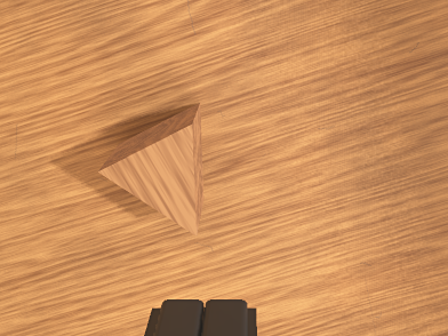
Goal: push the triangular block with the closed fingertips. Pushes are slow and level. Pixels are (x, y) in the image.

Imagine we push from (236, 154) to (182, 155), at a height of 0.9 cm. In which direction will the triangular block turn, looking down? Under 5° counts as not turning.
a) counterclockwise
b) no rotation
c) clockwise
b
